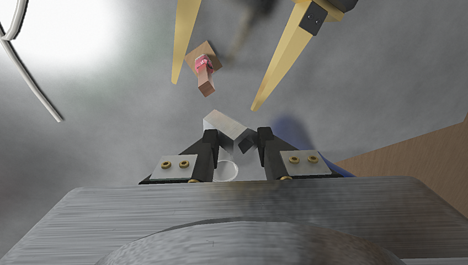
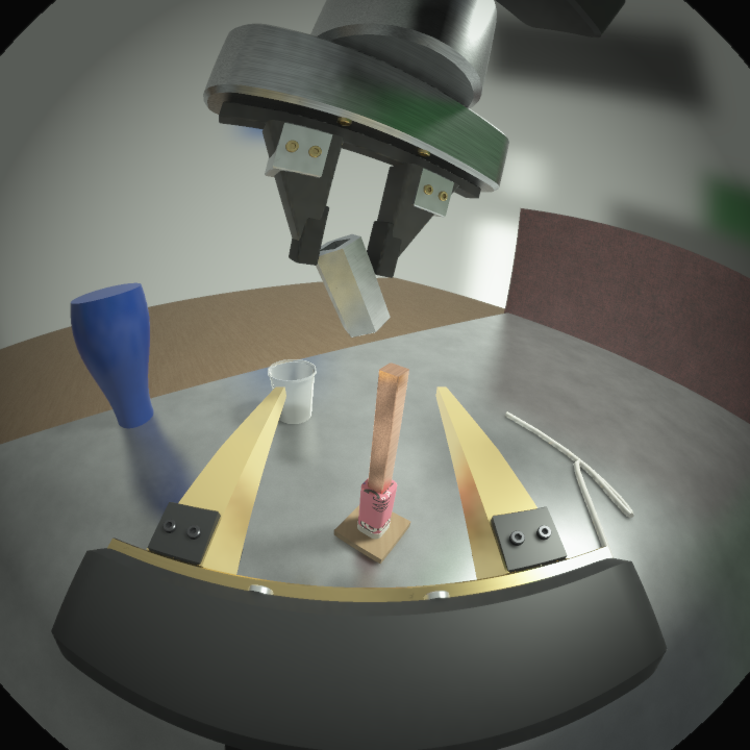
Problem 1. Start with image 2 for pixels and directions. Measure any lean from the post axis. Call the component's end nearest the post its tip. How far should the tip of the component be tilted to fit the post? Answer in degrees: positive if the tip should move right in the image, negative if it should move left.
-22°
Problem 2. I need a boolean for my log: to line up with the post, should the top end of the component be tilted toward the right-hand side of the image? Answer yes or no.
yes
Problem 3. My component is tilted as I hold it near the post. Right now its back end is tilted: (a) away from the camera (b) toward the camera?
b
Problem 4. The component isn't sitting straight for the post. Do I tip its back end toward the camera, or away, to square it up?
Away
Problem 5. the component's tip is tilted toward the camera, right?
no
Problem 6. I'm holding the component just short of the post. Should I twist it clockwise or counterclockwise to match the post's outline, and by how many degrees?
Counterclockwise, 4 degrees.
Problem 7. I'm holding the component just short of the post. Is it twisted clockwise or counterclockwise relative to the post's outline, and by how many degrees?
Clockwise, 4 degrees.
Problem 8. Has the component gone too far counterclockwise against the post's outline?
No
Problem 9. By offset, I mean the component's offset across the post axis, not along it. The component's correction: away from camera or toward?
Toward the camera.
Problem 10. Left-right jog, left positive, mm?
-13.6 mm
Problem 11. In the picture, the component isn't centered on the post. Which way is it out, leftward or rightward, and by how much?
Leftward, 13.6 mm
